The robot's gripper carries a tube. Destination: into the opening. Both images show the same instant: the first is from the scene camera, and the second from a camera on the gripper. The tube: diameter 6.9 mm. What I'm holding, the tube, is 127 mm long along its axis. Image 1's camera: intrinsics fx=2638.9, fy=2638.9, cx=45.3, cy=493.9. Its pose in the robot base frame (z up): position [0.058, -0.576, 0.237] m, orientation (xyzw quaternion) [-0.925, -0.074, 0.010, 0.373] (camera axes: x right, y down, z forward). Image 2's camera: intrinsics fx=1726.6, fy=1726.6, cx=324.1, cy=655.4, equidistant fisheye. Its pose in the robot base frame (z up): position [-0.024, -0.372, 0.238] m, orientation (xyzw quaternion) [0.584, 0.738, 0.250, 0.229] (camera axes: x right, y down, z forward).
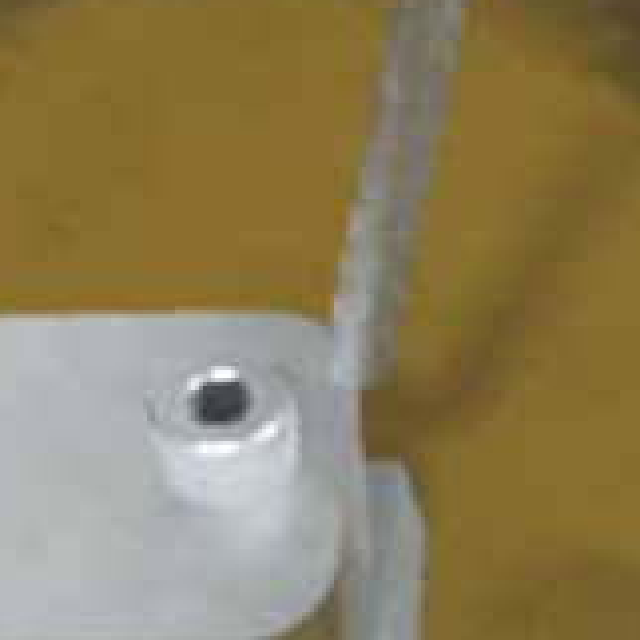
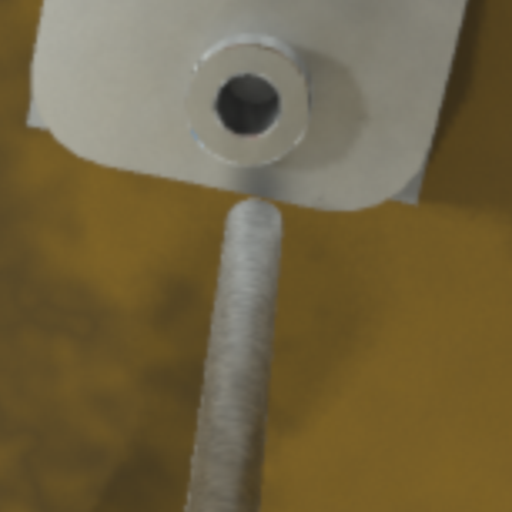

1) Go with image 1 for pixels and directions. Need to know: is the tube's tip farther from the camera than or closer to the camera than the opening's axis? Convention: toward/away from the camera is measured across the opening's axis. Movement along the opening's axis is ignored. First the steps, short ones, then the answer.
Tip at (356, 365), opening at (219, 398)
Gap along the axis ≈ 0.9 mm
Pushed straight in, it lands at (356, 371)
Its miss has a component of 9.7 px farther from the camera
Scale that way ≈ 6.39 px/mm
Offset = 9.7 / 6.39 = 1.5 mm
Answer: farther
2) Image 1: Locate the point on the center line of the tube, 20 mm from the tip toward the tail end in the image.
(384, 216)
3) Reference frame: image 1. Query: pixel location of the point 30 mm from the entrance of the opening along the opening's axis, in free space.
(187, 175)
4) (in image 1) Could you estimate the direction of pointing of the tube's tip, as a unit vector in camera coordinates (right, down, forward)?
[-0.06, 0.71, 0.70]
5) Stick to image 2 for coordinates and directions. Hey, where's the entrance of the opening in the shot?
(247, 105)
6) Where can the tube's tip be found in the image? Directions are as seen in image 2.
(254, 224)
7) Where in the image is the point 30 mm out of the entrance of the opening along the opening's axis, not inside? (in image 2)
(234, 158)
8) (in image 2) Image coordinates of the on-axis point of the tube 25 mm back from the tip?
(243, 326)
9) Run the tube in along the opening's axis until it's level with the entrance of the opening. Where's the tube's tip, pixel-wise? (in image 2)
(254, 222)
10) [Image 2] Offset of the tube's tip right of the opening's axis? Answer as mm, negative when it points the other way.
0.7
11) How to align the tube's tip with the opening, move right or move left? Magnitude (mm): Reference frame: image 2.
0.7 mm left
